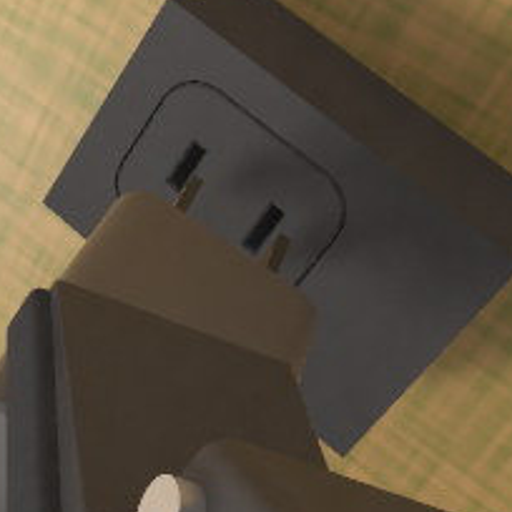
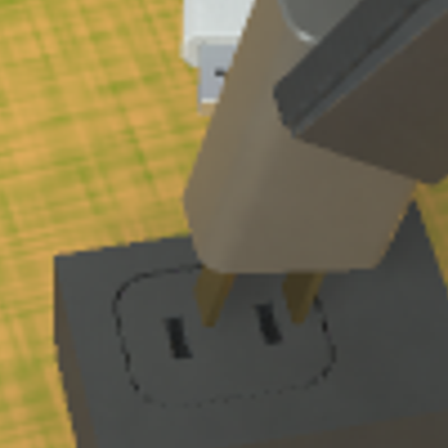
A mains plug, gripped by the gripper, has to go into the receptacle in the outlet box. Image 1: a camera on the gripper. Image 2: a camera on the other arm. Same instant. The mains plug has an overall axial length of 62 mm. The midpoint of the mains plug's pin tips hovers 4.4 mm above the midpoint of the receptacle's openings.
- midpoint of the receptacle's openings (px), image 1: (224, 197)
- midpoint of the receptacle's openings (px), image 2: (223, 329)
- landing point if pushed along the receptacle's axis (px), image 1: (242, 214)
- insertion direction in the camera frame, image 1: [0.52, -0.26, 0.81]
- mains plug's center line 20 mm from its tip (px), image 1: (190, 299)
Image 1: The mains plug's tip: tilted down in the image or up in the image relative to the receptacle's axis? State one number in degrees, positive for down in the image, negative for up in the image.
-6.1
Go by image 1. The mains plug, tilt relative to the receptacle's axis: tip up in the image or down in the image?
up
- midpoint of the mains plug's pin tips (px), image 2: (247, 308)
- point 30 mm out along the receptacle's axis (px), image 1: (118, 273)
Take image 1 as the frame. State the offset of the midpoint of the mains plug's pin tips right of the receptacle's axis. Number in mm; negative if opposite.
2.5
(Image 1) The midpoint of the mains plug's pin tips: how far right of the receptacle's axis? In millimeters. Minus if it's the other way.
2.5
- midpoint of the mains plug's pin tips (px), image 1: (229, 224)
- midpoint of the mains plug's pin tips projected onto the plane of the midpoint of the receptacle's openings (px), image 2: (245, 327)
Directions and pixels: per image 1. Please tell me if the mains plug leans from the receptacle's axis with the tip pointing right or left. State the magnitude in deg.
left, 10.0 degrees
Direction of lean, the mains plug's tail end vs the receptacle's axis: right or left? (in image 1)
right
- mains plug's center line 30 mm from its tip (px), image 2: (307, 167)
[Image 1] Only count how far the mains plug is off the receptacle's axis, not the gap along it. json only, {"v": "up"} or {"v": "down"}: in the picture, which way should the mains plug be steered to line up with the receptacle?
{"v": "up"}
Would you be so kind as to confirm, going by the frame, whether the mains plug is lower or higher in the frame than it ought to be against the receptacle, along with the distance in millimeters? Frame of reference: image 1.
Lower, 1.8 mm
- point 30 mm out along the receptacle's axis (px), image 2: (234, 194)
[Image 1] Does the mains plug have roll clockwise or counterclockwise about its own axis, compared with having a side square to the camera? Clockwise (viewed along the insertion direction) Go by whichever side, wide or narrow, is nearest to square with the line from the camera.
clockwise
